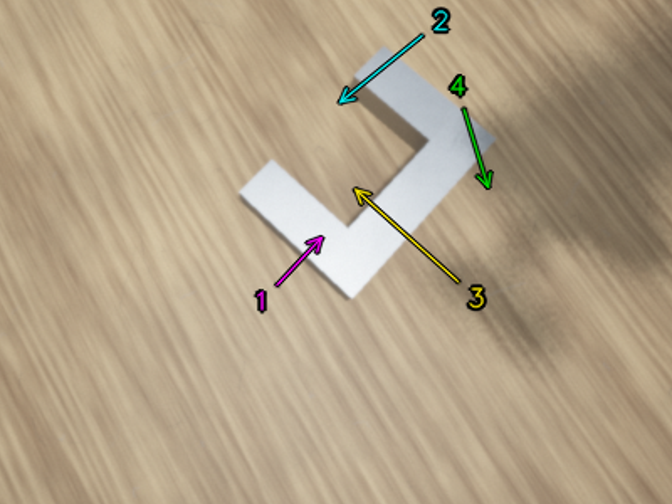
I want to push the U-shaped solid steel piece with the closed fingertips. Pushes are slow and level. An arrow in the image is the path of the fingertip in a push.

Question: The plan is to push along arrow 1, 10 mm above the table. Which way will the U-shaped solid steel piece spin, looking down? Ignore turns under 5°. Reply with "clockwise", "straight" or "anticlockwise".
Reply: straight
